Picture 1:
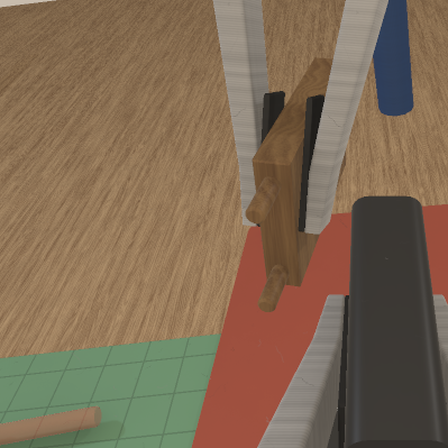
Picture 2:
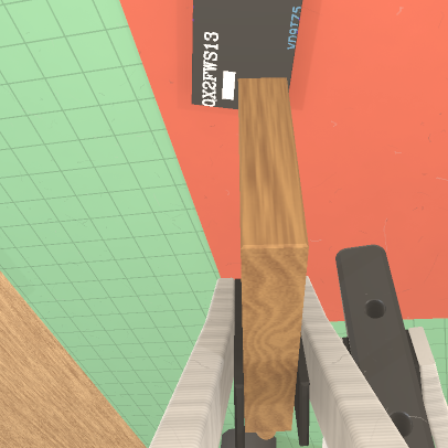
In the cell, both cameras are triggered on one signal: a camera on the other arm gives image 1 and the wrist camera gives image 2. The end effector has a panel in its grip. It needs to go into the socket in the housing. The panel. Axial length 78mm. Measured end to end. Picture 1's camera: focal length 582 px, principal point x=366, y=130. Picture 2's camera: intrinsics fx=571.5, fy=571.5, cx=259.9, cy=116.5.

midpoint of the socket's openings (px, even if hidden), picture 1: x=388, y=275
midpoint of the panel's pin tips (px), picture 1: x=260, y=264
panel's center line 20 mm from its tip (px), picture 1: x=283, y=214
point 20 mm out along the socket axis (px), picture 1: x=385, y=221
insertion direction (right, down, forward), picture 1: [0.00, 0.54, -0.84]
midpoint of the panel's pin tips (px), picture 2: x=263, y=367
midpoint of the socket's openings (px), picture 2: x=386, y=361
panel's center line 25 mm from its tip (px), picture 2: x=264, y=314
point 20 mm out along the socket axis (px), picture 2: x=383, y=322
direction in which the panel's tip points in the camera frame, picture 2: [-0.01, 0.78, 0.63]
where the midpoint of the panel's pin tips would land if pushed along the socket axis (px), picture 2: x=265, y=374
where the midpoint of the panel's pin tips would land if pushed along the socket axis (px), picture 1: x=257, y=277

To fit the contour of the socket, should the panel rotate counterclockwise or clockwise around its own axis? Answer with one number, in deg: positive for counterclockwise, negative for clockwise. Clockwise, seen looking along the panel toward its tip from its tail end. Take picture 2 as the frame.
0

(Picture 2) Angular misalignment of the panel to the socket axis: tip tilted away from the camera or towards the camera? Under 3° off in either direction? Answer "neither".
neither

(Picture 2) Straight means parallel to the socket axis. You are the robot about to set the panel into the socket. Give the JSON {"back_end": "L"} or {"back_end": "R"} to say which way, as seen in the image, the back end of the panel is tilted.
{"back_end": "R"}

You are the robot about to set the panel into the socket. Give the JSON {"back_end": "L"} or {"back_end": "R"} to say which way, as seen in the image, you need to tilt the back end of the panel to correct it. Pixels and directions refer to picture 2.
{"back_end": "L"}

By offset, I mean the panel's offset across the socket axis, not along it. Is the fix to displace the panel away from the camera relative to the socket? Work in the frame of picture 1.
No

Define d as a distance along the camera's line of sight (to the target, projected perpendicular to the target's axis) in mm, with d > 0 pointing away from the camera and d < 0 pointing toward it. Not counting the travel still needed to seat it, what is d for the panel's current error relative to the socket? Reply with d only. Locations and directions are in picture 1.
4
